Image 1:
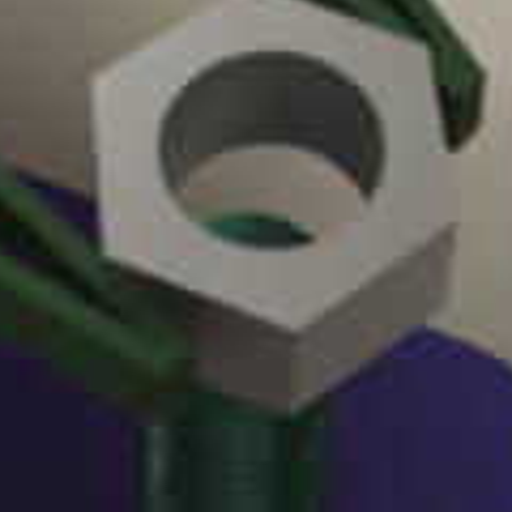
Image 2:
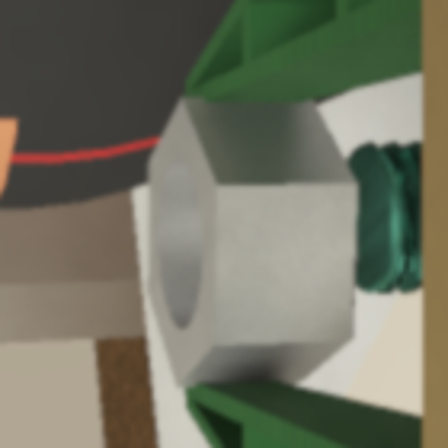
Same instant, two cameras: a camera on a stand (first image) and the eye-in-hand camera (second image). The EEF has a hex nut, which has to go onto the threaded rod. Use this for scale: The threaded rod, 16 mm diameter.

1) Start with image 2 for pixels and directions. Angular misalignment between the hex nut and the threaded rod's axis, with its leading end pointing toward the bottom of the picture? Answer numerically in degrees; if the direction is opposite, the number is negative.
1
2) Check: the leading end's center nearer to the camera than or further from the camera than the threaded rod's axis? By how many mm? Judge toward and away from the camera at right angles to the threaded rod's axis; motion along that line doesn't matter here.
0.1 mm further
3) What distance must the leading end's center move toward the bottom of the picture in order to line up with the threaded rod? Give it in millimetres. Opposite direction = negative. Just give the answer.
-2.1
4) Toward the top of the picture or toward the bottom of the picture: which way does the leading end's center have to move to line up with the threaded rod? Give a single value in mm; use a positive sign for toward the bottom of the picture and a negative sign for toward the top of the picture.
-2.1
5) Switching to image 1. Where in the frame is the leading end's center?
[267, 239]
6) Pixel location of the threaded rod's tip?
[245, 294]
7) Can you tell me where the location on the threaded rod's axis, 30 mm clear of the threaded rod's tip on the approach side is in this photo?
[252, 79]
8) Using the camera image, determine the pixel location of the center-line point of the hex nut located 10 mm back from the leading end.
[270, 172]
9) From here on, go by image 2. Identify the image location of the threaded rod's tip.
[361, 219]
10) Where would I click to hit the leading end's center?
[308, 242]
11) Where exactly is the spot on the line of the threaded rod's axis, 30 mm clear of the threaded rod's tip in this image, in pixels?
[75, 229]
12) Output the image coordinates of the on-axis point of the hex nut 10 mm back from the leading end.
[213, 244]
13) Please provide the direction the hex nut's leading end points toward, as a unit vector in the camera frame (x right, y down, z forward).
[0.99, -0.02, 0.15]
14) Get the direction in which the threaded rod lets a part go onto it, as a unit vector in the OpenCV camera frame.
[0.98, -0.04, 0.17]
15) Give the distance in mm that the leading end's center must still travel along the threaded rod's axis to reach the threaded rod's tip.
5.8 mm
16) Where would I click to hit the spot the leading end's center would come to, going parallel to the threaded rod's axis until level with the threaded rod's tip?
[361, 240]
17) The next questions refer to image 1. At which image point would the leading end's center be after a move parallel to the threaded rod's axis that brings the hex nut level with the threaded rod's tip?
[265, 277]
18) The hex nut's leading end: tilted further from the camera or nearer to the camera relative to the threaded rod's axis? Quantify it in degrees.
1 degree further
